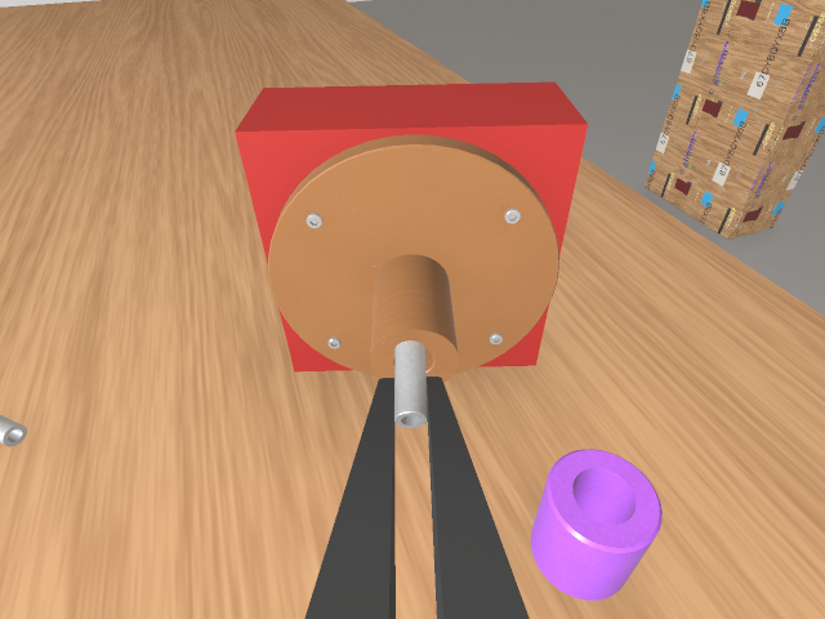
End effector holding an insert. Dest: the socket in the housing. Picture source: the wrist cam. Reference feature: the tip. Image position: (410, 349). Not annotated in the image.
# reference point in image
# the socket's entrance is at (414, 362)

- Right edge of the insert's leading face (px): (425, 349)
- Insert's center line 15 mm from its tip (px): (410, 406)
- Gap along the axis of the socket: 0.0031 m
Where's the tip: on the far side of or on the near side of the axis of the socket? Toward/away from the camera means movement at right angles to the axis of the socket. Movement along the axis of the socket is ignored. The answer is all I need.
Near side
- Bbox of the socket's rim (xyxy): [395, 348, 433, 374]
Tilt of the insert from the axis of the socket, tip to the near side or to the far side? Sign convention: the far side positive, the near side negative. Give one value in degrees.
-9
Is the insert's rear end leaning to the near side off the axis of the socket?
No
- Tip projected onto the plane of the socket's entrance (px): (410, 340)
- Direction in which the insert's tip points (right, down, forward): [-0.01, -0.76, 0.65]
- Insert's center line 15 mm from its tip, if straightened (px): (411, 400)
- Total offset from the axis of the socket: 0.0075 m
